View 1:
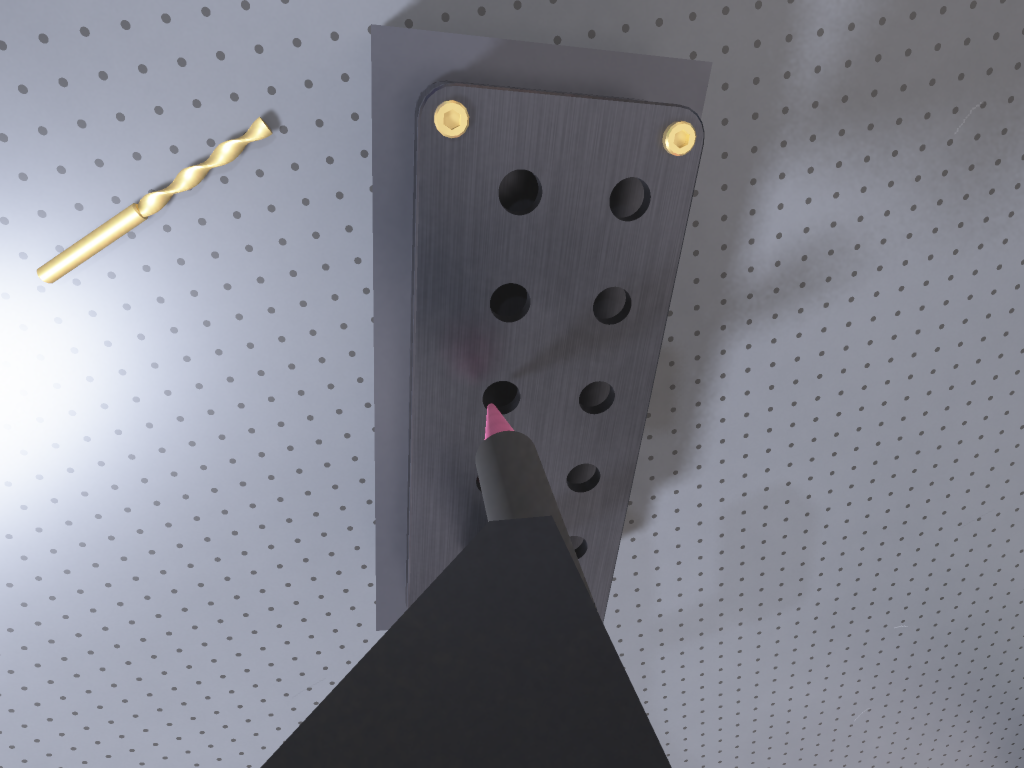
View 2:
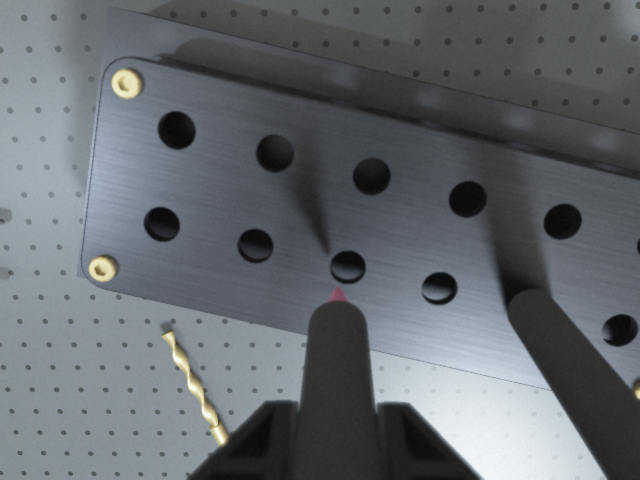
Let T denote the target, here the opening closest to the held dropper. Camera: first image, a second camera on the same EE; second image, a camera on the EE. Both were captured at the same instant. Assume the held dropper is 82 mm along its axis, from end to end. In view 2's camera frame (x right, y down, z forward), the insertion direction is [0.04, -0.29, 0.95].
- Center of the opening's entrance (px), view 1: (501,398)
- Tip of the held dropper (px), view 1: (491,406)
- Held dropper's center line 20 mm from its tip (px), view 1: (507,463)
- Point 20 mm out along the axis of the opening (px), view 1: (518,449)
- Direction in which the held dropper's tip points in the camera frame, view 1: [-0.17, -0.45, 0.88]
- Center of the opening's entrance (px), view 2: (347,267)
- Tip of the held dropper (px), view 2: (338,290)
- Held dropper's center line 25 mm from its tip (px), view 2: (337,344)
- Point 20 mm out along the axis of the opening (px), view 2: (348,303)
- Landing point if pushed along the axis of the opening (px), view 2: (338,279)
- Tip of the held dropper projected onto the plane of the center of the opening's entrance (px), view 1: (486,392)
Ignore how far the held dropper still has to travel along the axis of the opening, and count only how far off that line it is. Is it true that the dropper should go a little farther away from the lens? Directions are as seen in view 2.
No
